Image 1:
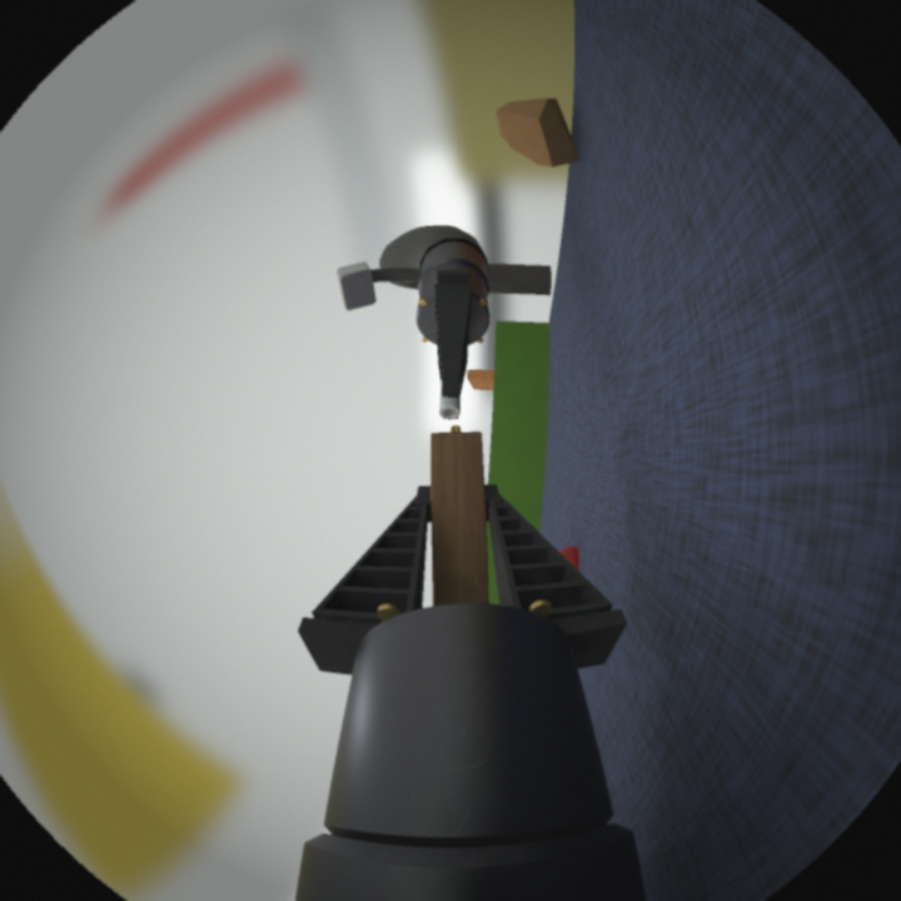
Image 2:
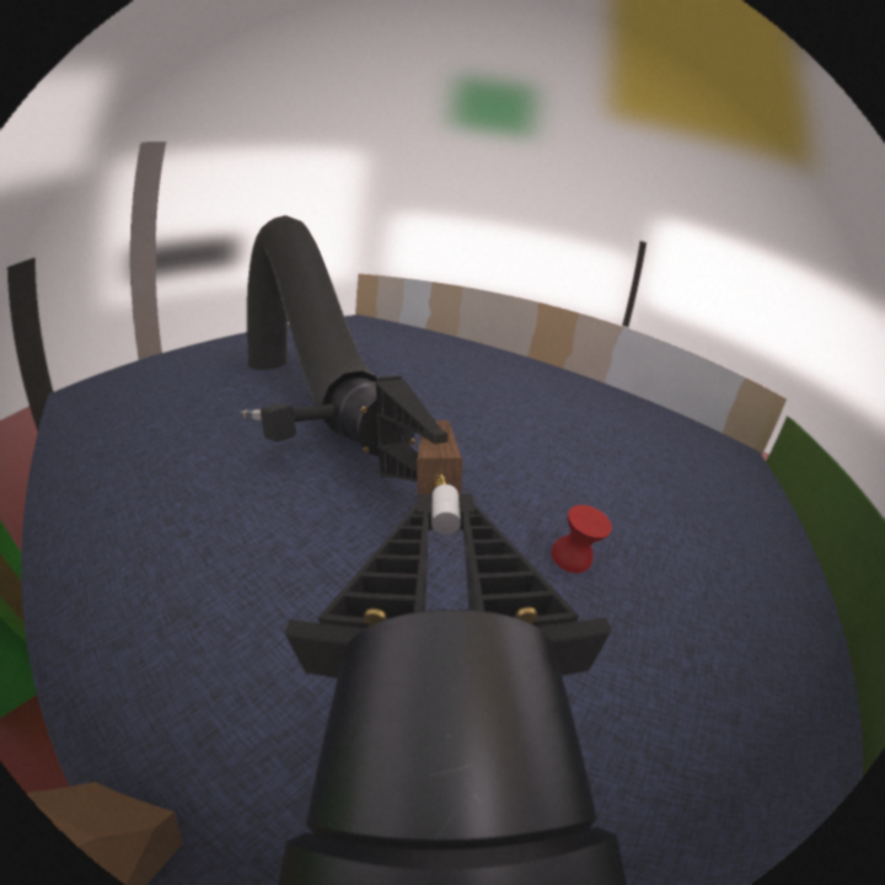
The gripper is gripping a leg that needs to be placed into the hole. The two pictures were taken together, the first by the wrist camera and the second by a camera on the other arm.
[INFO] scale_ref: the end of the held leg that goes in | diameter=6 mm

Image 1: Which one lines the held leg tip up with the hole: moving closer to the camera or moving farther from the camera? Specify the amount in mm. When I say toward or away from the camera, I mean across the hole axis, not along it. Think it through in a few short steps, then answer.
Image 1: leading end at (455, 427), hole at (449, 413)
Image 2: leading end at (440, 489), hole at (445, 495)
Let g be the gap along the axis, d the offset away from image 1's camera, and s the offset to the right in image 1
s ≈ 3.4 mm
In image 1 it looks 7.5 mm out along the axis: 0.75 g + 0.66 d - 0.01 s = 7.5
In image 2 it looks -2.3 mm across the axis (right is positive): 1.0 d - 0.02 s = -2.3
Solving: g = 12.0 mm, d = -2.2 mm
So: Farther, 2.2 mm
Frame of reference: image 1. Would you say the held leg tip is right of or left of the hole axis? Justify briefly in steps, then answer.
Leading end at (455, 427), hole at (449, 413)
Gap along the axis ≈ 12.0 mm
Pushed straight in, it lands at (455, 410)
Its miss has a component of 6.2 px right
Scale that way ≈ 1.83 px/mm
Offset = 6.2 / 1.83 = 3.4 mm
So: Right
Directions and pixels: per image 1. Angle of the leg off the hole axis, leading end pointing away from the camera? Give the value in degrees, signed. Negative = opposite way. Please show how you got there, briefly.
Leading end at (455, 427)
50 mm back along its center line: (458, 514)
If it were straight, that would be at (454, 515)
The difference has a component of 1.8 px closer to the camera
At about 0.94 px/mm, that's 1.8 / 0.94 = 1.9 mm
Its rear end leans asin(1.9 / 50) = 2° that way, so its leading end points farther from the camera
So: 2
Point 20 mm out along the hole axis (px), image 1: (448, 442)
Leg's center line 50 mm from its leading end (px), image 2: (437, 454)
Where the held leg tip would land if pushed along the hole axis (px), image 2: (440, 501)
